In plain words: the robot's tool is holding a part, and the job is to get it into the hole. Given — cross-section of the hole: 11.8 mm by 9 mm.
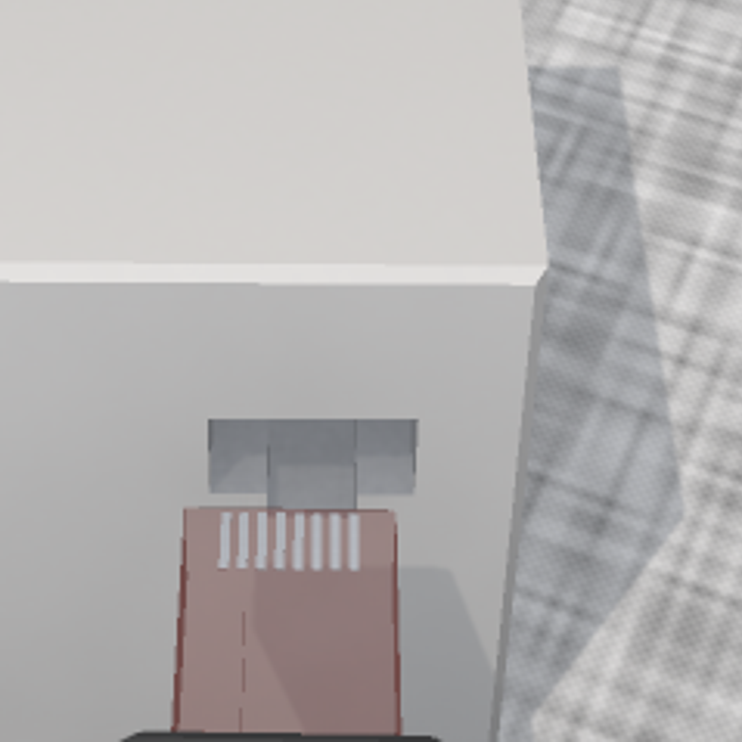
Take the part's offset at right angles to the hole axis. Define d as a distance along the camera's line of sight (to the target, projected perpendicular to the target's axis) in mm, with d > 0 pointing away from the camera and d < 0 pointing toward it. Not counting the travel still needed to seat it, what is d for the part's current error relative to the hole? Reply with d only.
1.1

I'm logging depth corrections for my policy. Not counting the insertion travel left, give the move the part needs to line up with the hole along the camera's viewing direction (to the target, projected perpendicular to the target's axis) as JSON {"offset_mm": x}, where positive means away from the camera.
{"offset_mm": -1.1}

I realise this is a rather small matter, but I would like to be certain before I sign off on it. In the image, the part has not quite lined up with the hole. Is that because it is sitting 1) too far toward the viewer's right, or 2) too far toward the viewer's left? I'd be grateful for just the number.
2

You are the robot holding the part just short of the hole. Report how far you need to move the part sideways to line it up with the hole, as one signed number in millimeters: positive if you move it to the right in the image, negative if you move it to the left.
+1.3 mm

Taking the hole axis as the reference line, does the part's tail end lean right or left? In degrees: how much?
0.5° left

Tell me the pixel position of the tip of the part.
(290, 540)

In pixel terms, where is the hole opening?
(312, 457)

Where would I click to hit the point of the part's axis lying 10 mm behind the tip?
(287, 705)

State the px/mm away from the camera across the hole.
11.0

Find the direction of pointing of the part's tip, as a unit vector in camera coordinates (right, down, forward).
[0.02, -0.65, 0.76]

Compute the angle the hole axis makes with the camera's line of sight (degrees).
52.3

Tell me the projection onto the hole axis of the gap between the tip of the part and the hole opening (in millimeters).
4.8

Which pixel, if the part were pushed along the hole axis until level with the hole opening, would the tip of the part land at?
(290, 469)

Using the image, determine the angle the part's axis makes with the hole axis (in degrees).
2.1
